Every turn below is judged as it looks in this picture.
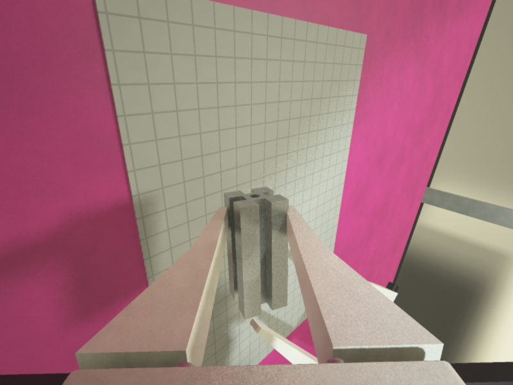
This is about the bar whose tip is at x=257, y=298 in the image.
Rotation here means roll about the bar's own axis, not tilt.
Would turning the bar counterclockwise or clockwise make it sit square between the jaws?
Clockwise

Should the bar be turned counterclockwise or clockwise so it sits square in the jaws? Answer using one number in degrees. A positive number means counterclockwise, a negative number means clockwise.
-23
